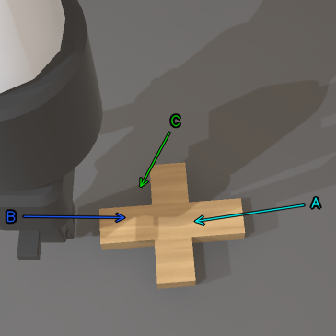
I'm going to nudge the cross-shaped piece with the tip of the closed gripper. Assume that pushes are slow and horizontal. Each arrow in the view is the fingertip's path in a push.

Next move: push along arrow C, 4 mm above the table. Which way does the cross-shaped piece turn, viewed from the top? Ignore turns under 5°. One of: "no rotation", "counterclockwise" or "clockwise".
counterclockwise

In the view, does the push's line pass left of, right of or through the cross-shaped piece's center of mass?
Left of it

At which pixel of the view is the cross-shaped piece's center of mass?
[171, 224]

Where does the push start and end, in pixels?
From [169, 132] to [140, 186]
